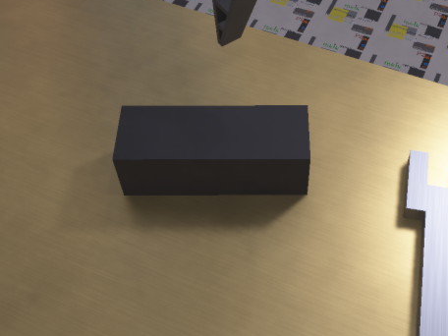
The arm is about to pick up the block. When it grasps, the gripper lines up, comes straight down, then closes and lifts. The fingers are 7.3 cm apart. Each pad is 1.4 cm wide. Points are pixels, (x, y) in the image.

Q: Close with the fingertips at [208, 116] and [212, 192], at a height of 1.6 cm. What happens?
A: It's held firmly, and lifts cleanly.
